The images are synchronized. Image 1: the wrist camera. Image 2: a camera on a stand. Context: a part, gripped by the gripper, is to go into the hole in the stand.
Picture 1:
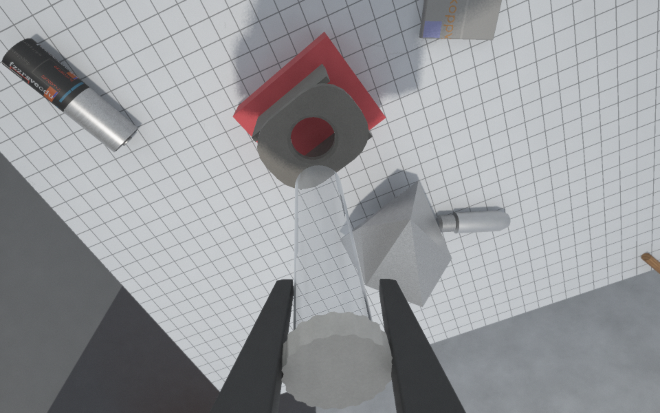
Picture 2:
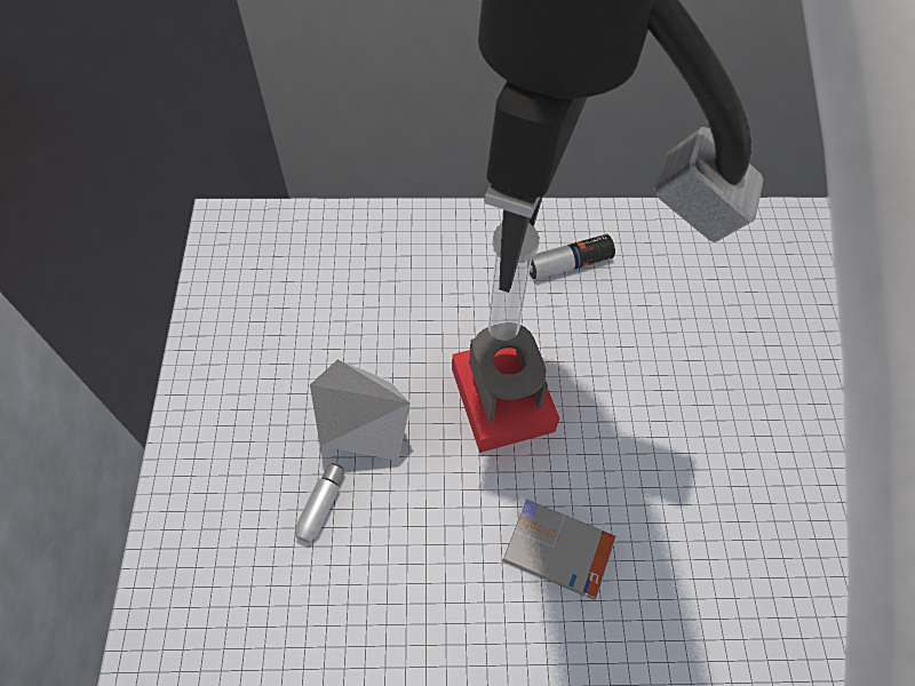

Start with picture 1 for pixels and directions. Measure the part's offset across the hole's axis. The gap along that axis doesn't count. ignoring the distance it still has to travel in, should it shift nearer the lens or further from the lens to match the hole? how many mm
nearer the lens, 7.1 mm
